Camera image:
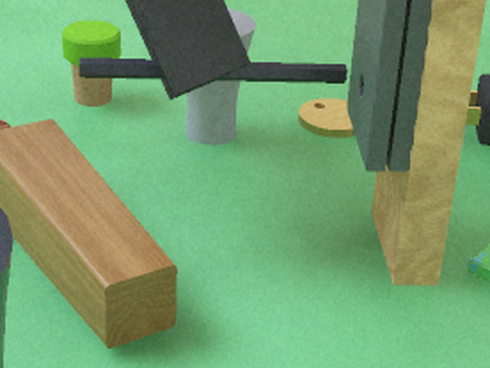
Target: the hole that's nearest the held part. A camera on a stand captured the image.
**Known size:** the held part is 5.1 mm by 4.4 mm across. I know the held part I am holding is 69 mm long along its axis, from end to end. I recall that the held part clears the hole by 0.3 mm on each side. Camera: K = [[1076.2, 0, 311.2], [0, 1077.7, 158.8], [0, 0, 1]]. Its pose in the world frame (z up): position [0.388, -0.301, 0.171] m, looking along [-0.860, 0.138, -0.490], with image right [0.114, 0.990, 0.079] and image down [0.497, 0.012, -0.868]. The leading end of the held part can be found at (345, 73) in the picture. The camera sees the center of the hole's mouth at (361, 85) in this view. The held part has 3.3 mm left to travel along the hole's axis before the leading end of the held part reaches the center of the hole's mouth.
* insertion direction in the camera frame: [0.99, 0.01, 0.14]
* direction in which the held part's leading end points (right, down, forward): [0.98, 0.01, 0.22]
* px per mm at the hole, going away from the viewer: 0.7
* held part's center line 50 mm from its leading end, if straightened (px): (155, 69)
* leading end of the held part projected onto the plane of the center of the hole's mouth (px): (357, 74)
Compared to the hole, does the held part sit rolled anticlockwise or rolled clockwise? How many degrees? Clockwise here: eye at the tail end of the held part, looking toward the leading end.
Can't tell exactly from this view: somewhere between 11 degrees clockwise and 33 degrees anticlockwise. A closer look or another angle would help.
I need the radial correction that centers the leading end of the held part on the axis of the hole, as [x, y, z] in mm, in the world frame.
[6.1, 0.0, -0.3]
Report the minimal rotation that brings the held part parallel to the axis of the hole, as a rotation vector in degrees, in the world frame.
[2, 0, -4]
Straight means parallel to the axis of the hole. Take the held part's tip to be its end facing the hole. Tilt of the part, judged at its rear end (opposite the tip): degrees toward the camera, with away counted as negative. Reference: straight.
5°
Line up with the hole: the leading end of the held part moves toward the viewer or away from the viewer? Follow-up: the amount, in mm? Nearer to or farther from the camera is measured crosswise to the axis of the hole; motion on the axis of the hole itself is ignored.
Unclear from this view: somewhere between 8.0 mm toward and 3.0 mm away. A closer look or another angle would help.
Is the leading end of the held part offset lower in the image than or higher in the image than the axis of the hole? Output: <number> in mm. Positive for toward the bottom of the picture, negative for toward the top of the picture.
-2.8
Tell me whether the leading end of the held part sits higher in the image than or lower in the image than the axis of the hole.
higher
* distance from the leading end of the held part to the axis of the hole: 6.1 mm
